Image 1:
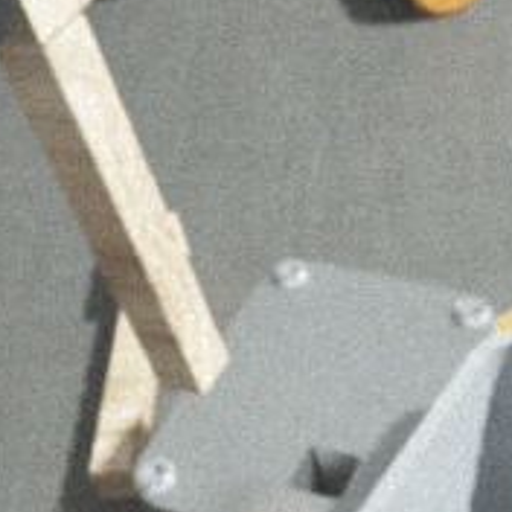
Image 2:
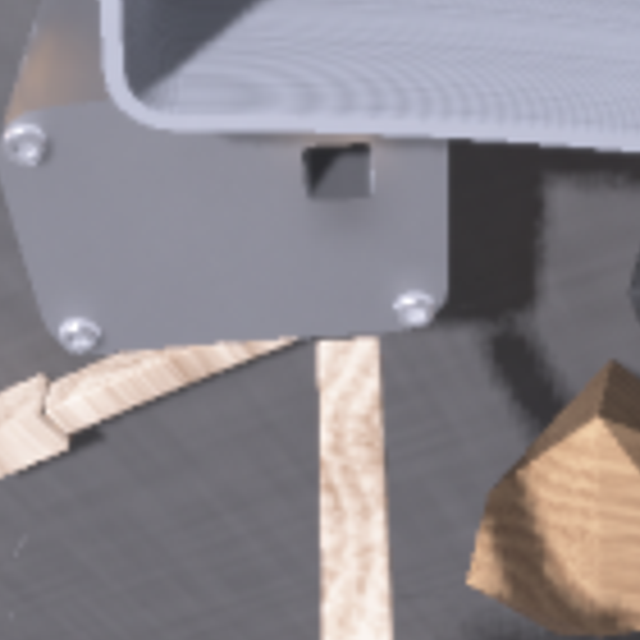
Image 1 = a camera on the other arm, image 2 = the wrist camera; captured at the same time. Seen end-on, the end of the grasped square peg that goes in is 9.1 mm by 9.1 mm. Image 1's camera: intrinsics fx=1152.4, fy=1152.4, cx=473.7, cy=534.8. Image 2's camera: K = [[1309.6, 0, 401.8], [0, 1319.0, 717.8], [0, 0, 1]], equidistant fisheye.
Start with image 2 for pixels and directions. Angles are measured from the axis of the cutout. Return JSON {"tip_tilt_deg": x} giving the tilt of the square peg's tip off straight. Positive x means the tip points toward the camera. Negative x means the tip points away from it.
{"tip_tilt_deg": 5}
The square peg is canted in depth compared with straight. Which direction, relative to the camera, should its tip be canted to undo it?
Away from the camera
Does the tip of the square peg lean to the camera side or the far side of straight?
It leans to the camera side, by 5°.
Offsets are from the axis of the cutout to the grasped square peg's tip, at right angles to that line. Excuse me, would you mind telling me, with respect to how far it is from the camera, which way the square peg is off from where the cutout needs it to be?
Too far from the camera
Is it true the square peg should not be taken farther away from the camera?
Yes
